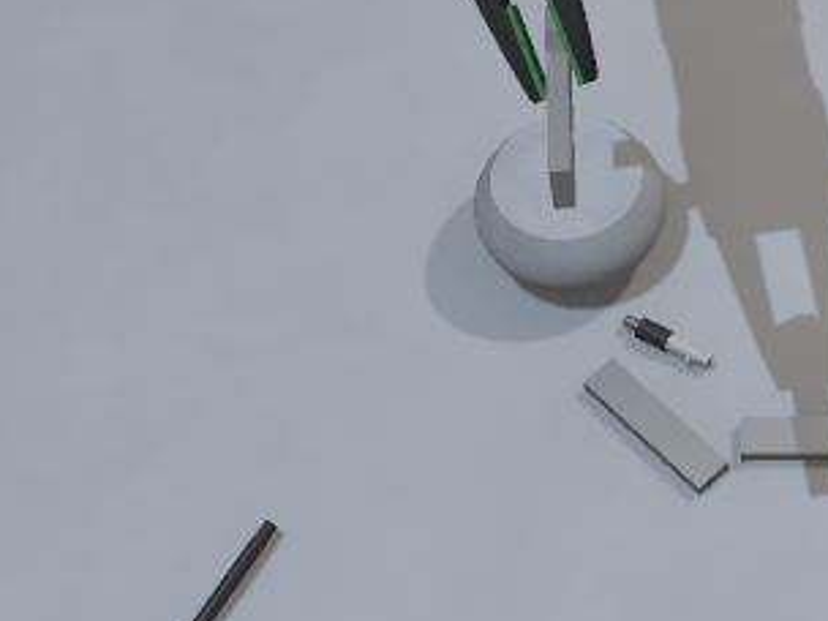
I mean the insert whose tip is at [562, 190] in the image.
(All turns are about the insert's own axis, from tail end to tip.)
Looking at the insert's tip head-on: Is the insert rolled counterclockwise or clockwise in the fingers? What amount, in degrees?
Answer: clockwise, 23.1°

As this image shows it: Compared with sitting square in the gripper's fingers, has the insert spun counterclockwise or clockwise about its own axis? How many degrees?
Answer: clockwise, 23.1°

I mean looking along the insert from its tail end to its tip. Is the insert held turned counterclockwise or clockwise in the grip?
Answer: counterclockwise
